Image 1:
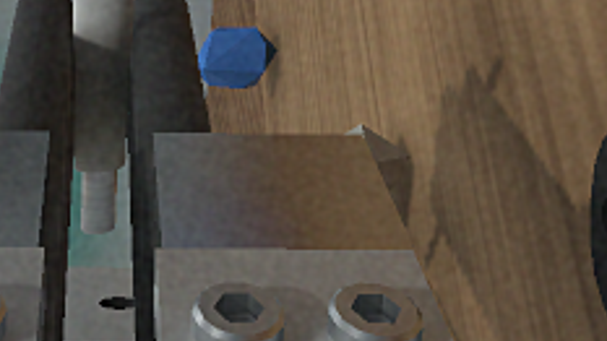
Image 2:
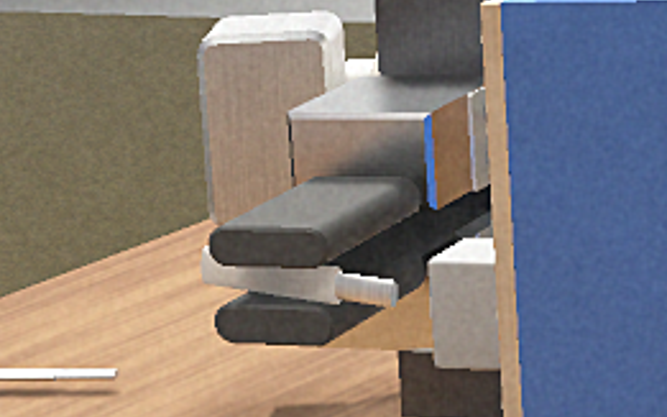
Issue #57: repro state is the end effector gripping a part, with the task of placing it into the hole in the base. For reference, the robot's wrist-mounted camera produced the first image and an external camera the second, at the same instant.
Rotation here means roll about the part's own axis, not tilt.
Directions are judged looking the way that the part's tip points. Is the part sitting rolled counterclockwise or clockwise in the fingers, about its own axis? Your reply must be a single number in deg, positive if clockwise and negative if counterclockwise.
-7

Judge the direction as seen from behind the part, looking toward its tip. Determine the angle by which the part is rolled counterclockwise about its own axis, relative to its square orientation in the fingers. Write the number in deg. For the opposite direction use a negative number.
7
